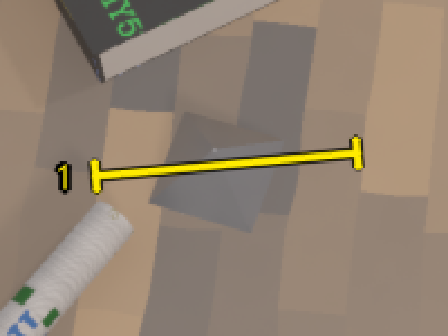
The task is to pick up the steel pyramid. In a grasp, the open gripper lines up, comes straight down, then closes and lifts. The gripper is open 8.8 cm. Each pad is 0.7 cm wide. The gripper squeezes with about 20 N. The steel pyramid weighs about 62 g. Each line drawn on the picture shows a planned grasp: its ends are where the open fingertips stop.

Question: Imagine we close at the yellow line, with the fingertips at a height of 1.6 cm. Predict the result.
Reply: The fingers miss it, and close on air.
